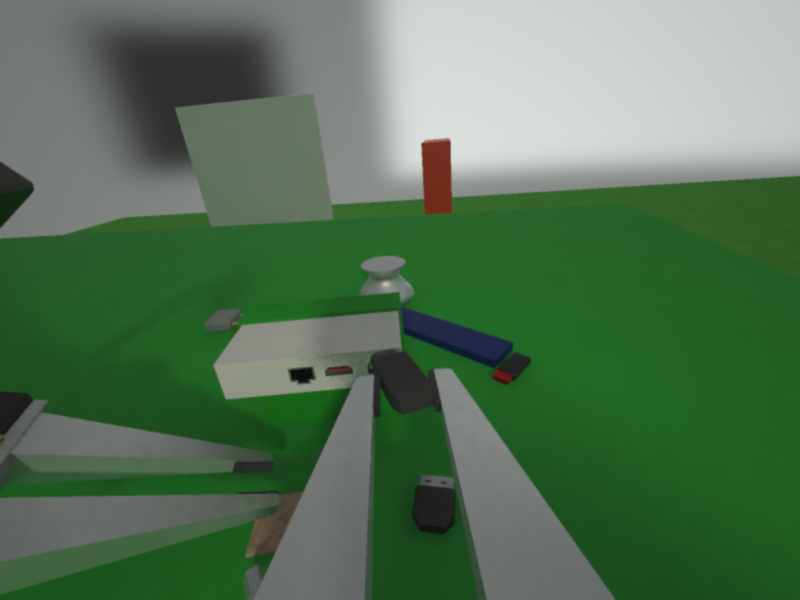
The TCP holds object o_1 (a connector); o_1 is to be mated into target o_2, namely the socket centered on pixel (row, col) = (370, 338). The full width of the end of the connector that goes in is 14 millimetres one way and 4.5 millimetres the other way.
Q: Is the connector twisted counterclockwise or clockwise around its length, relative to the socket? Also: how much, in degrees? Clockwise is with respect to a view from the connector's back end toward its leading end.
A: 0.0 degrees

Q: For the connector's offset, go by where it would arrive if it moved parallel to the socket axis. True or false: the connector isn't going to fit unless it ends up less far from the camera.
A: False

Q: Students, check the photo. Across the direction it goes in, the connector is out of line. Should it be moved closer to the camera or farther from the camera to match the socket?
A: Farther

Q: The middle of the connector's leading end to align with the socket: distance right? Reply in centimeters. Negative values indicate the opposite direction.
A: -2.24

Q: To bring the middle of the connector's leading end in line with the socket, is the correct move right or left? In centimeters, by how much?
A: Left, 2.24 cm

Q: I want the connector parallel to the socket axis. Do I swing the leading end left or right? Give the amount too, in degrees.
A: Right, 15.0 degrees

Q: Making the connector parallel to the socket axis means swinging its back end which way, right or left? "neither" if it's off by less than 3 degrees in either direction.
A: Left

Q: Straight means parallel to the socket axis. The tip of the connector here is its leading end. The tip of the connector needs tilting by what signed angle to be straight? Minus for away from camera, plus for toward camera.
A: +10.5°

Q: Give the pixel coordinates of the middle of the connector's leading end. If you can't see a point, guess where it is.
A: x=383, y=354

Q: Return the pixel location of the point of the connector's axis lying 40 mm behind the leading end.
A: x=412, y=396

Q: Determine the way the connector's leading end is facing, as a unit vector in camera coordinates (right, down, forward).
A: [-0.32, -0.27, 0.91]

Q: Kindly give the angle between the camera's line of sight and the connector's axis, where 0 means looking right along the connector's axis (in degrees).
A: 29.5 degrees

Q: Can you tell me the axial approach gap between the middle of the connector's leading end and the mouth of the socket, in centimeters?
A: 1.50 cm

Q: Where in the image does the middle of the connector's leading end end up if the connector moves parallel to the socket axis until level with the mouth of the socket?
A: x=383, y=338

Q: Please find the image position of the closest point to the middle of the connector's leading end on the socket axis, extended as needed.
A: x=335, y=388
